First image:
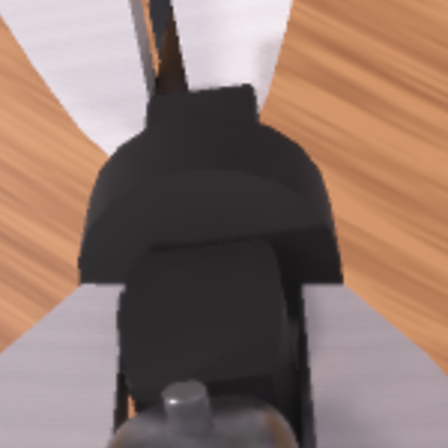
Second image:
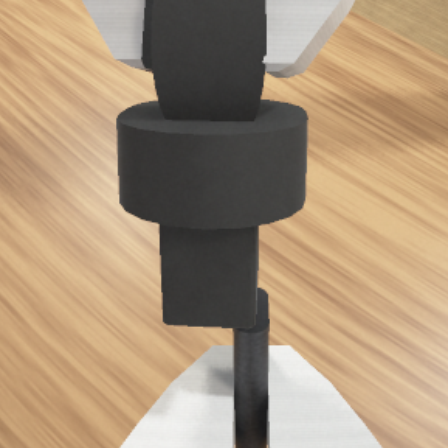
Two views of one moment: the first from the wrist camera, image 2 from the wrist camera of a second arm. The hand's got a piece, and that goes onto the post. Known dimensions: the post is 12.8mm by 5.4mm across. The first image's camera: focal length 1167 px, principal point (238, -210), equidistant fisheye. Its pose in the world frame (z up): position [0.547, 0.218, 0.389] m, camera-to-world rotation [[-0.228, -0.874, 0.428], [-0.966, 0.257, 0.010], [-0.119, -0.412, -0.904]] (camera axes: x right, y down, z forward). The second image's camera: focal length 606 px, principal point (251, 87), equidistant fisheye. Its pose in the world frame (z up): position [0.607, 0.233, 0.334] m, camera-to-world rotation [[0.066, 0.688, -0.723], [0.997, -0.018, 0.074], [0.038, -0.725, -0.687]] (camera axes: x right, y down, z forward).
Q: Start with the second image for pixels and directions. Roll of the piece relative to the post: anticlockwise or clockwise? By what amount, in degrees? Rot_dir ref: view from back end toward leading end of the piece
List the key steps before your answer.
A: Across its leading end, its midline runs from (173, 293) to (257, 296)
Matched to the post, that would run from (172, 294) to (257, 295)
So it's rolled about 2° clockwise
=> Clockwise, 2°
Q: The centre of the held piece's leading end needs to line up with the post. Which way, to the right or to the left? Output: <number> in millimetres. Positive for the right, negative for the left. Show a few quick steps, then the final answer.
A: Leading end at (214, 295), post at (251, 308)
Gap along the axis ≈ 3.6 mm
Pushed straight on, it lands at (215, 315)
Its miss has a component of 35.7 px to the left
Scale that way ≈ 6.61 px/mm
Offset = 35.7 / 6.61 = 5.4 mm
=> +5.4
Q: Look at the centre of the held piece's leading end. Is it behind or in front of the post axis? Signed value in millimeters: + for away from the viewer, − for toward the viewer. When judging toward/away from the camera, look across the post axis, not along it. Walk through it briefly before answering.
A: The second image: leading end at (214, 295), post at (251, 308)
The first image: leading end at (213, 163), post at (173, 172)
Let g be the gap along the axis, d the offset away from the second image's camera, and s the offset to the right in the second image
s ≈ -5.4 mm
In the second image it looks 2.0 mm out along the axis: 0.83 g + 0.56 d + 0.02 s = 2.0
In the first image it looks -1.6 mm out along the axis: 0.4 g + 0.87 d + 0.3 s = -1.6
Solving: g = 3.7 mm, d = -1.7 mm
=> -1.7
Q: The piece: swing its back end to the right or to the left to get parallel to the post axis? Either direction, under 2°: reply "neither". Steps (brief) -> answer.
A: Leading end at (214, 295)
30 mm back along its center line: (214, 93)
If it were straight, that would be at (210, 98)
The difference has a component of 3.3 px to the right
At about 7.53 px/mm, that's 3.3 / 7.53 = 0.4 mm
Its back end leans asin(0.4 / 30) = 1° that way, so its leading end points to the left
=> neither
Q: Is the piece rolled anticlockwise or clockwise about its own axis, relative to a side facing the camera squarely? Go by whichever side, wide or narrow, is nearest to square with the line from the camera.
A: Clockwise
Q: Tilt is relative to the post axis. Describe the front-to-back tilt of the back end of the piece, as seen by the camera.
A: Leaning away from the camera
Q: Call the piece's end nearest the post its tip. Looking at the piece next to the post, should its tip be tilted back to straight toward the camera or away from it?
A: Its tip should be tilted back away from the camera.
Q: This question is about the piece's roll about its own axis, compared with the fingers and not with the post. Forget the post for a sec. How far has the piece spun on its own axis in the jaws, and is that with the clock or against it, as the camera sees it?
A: 9 degrees against the clock
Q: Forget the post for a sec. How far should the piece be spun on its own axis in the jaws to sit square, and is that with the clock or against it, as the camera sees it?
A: 9 degrees with the clock
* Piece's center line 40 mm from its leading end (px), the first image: (213, 379)
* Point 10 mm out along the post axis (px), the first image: (169, 207)
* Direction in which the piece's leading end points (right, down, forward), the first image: [-0.02, -0.19, 0.98]
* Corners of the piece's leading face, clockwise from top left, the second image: (182, 266), (258, 269), (255, 329), (161, 325)
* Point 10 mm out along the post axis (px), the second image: (251, 252)
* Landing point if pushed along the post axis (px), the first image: (213, 152)
